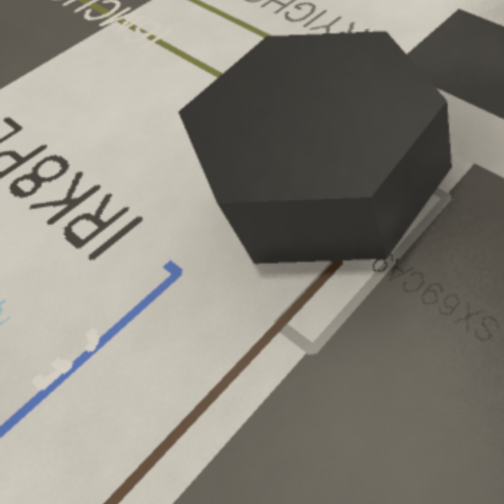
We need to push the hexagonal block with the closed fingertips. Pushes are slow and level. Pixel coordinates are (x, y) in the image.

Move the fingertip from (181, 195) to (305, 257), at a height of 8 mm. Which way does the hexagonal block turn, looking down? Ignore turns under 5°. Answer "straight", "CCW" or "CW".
CCW
